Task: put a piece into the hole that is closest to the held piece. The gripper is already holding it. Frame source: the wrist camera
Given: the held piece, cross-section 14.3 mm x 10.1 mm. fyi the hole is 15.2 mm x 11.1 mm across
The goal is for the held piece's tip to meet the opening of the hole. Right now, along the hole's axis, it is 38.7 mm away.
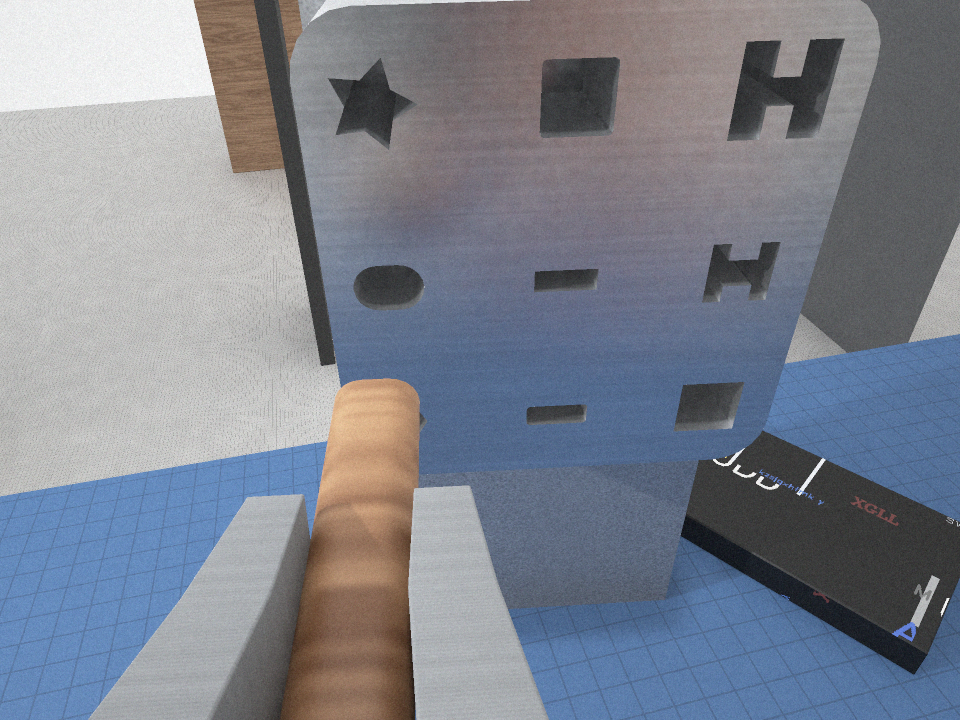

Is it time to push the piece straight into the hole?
Yes. It's lined up and straight, so push it straight in.

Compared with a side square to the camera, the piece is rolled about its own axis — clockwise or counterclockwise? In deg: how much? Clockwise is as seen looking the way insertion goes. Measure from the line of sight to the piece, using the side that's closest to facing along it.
10 degrees counterclockwise

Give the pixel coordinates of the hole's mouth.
[389, 288]

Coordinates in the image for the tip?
[377, 402]

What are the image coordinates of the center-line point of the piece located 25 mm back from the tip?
[366, 517]

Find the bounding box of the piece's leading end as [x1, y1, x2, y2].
[335, 378, 419, 425]

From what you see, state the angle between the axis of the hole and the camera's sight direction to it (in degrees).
30

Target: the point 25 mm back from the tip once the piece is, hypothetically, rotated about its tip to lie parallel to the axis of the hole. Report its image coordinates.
[366, 517]

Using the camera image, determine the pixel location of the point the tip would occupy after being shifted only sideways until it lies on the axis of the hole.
[378, 403]

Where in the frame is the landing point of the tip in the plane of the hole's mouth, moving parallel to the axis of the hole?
[388, 287]

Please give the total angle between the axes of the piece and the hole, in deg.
0
